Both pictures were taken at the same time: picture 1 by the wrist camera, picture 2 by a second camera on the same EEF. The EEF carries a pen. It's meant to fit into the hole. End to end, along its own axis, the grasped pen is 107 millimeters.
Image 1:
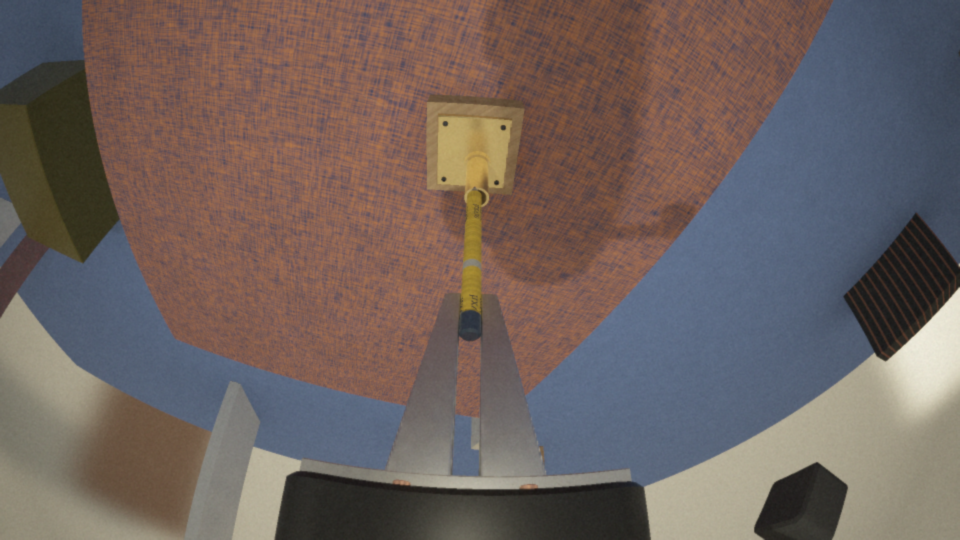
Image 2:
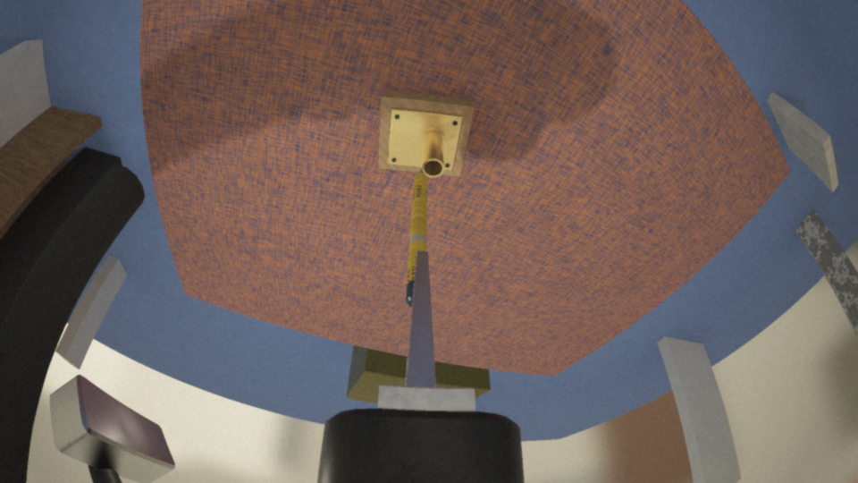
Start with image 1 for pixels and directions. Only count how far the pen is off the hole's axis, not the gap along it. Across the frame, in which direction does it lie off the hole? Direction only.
left
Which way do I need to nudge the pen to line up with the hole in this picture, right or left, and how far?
Right, 1.5 mm
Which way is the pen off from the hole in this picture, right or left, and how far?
Left, 1.5 mm
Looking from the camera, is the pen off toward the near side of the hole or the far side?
Near side
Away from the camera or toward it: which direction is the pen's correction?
Away from the camera.
